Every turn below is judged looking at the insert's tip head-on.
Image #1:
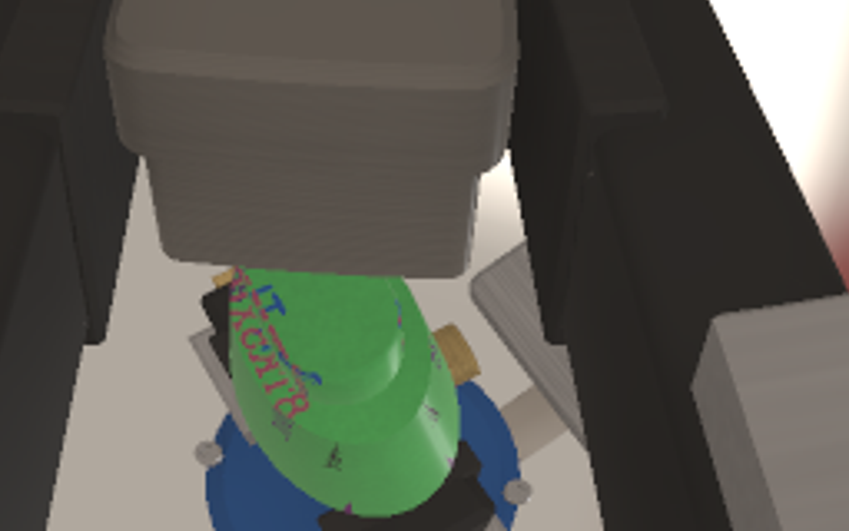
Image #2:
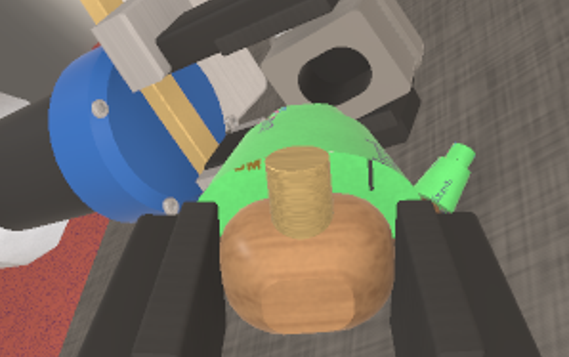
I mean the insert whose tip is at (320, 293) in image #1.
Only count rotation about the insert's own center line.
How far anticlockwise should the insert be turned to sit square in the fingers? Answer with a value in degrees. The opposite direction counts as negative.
4
